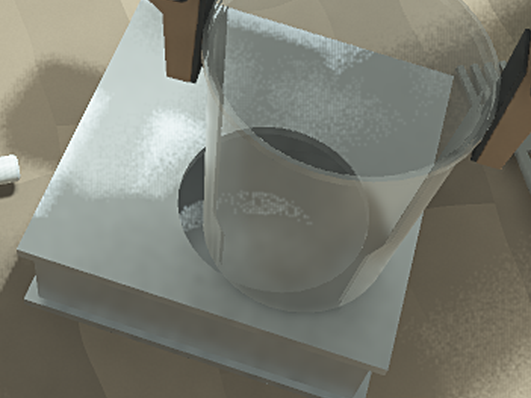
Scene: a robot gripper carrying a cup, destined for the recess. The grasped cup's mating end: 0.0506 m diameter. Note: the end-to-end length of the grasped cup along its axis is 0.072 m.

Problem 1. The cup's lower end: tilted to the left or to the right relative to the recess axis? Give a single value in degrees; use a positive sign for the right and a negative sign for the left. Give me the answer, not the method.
0
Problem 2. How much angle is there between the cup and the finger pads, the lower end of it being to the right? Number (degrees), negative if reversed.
0
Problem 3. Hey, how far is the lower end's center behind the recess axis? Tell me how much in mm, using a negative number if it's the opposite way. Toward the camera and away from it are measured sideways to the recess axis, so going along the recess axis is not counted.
-4.7
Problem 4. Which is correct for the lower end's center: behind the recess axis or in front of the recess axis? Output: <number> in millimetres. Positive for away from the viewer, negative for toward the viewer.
-4.7
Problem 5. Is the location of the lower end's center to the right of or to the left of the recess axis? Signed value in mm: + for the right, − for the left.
+7.5
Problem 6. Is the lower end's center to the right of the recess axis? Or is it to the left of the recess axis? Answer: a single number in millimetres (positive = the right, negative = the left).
+7.5
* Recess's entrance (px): (274, 205)
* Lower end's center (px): (296, 226)
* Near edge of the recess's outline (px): (248, 287)
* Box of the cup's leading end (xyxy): [203, 149, 388, 312]
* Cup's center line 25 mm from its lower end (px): (313, 176)
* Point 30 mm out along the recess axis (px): (292, 141)
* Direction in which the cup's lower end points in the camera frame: [-0.11, 0.55, 0.83]
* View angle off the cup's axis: 32°
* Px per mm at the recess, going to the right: 3.7
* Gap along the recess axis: 0.1 mm
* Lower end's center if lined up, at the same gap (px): (274, 204)
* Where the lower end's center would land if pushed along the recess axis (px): (296, 227)
